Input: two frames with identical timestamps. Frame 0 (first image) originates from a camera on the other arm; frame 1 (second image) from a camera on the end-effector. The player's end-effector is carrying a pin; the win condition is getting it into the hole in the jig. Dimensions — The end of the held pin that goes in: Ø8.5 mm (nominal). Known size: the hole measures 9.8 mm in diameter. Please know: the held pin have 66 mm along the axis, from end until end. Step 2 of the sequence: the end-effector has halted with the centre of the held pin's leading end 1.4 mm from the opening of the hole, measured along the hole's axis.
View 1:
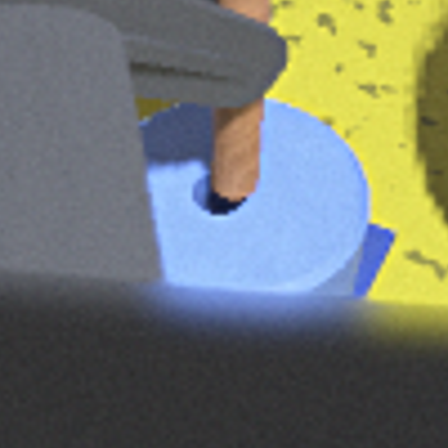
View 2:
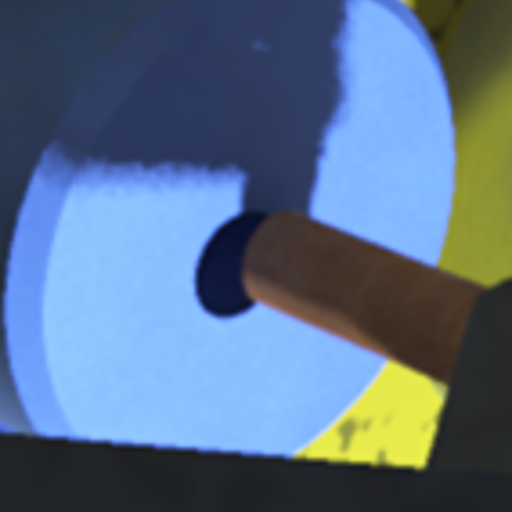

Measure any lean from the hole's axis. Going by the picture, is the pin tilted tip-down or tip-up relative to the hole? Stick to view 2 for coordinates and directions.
tip-down
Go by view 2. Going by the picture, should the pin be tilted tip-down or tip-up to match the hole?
tip-up
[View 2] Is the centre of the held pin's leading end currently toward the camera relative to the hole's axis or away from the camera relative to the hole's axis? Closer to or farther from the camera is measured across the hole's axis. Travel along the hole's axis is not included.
Away
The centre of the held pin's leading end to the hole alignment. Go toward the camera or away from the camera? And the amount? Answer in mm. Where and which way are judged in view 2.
2 mm toward
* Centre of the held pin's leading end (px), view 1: x=234, y=181
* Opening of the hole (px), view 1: x=219, y=193
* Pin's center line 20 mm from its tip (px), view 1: x=239, y=97
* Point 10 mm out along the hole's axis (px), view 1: x=220, y=156
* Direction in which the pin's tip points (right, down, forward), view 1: [0.06, 0.67, 0.74]
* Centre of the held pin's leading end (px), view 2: x=280, y=258
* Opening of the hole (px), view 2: x=239, y=265
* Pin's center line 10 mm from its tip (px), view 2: x=366, y=294
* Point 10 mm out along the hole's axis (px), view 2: x=322, y=310
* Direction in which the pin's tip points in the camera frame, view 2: [-0.81, -0.34, 0.48]
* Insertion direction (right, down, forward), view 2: [-0.78, -0.41, 0.47]
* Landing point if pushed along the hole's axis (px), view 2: x=268, y=252
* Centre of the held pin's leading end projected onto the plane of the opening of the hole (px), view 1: x=234, y=186
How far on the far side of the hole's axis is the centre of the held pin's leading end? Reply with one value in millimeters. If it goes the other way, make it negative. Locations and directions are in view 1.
2
